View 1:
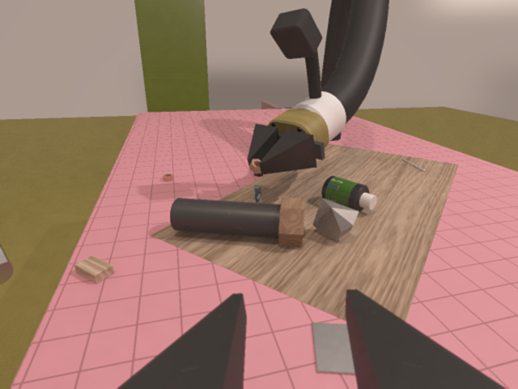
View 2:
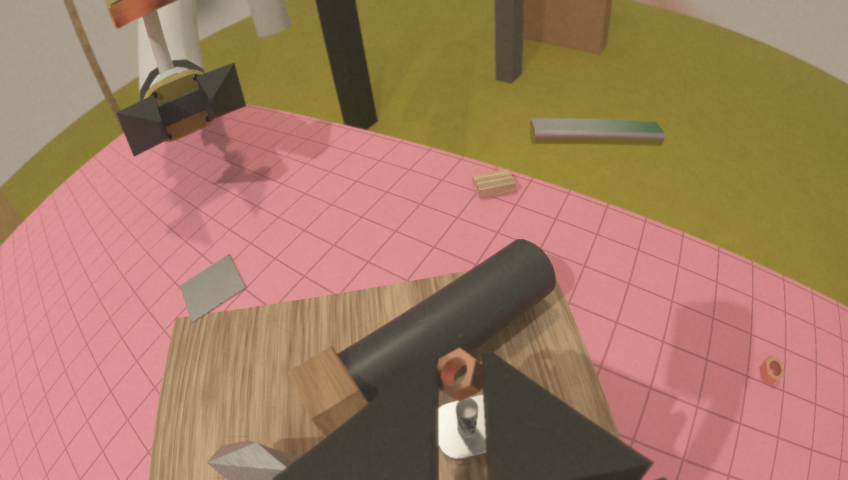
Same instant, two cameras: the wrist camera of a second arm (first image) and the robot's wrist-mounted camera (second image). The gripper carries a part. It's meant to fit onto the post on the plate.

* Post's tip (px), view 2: (466, 407)
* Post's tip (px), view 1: (257, 186)
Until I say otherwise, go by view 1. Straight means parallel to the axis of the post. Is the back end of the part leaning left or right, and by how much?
Right, 22°
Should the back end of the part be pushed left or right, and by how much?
Left, 22°
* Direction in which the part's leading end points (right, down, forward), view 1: [-0.39, 0.65, 0.65]
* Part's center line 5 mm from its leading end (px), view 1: (257, 165)
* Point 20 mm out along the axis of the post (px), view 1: (257, 167)
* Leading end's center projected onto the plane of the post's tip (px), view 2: (466, 398)
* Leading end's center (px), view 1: (255, 169)
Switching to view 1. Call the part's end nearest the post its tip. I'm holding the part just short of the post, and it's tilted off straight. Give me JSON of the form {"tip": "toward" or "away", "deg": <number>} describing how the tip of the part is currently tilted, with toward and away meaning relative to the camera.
{"tip": "away", "deg": 23}
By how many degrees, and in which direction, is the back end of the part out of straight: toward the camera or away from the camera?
23°, toward the camera
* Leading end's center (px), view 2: (466, 378)
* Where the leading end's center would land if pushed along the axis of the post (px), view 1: (255, 186)
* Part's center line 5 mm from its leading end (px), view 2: (457, 373)
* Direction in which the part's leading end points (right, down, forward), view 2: [0.59, 0.55, 0.59]
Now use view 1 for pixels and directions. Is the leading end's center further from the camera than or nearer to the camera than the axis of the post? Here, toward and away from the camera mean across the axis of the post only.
Nearer
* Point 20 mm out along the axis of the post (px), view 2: (467, 387)
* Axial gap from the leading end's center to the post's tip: 19.0 mm
